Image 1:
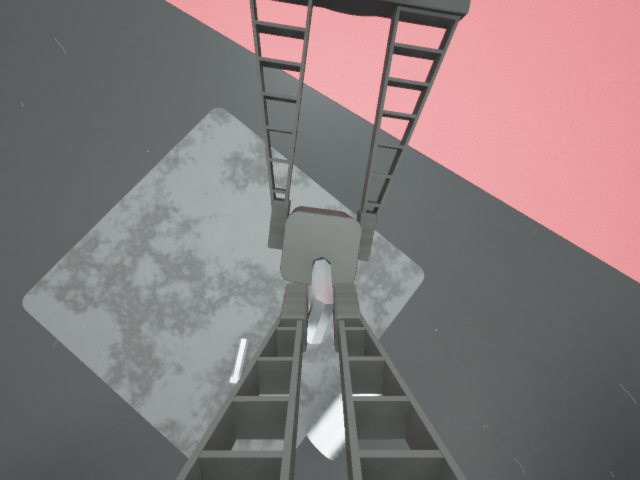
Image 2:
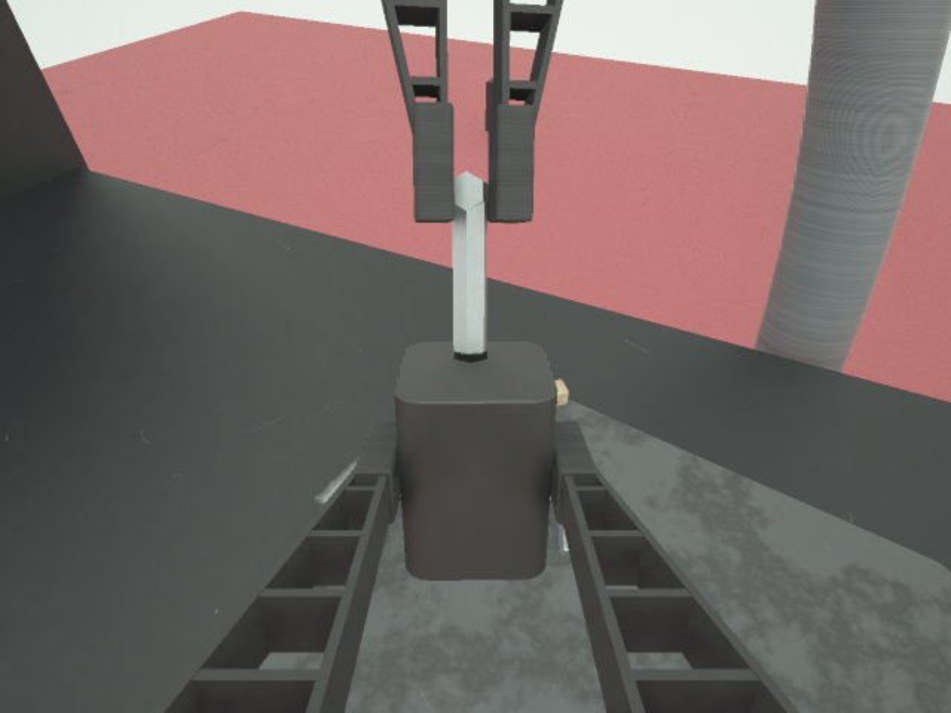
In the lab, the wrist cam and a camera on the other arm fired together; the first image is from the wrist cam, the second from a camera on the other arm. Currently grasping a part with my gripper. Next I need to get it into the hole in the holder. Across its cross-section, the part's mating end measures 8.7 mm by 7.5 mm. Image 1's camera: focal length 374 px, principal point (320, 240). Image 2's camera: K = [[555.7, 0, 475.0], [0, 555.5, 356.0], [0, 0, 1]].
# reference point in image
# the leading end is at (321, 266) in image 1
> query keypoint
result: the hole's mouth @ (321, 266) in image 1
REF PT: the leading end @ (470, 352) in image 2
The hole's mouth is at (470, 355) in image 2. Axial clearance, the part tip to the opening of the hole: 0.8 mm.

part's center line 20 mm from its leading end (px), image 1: (321, 286)
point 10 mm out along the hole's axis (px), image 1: (321, 271)
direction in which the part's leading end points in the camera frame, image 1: [0.00, -0.33, 0.94]
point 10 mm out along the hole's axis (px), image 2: (470, 317)
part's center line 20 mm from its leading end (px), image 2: (470, 270)
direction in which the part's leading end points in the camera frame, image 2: [0.00, 0.98, 0.21]
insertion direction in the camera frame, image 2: [0.00, 0.92, 0.40]
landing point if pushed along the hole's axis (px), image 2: (470, 355)
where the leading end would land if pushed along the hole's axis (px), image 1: (321, 266)
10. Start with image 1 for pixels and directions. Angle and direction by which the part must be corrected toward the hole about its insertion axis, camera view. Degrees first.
10° counterclockwise
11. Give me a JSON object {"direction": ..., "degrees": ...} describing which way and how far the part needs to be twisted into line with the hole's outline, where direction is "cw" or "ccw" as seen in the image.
{"direction": "ccw", "degrees": 10}
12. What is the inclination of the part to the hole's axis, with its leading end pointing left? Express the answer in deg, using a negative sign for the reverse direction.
-1
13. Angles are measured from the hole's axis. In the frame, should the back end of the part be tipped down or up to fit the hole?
up
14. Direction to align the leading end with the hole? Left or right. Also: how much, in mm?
0 mm
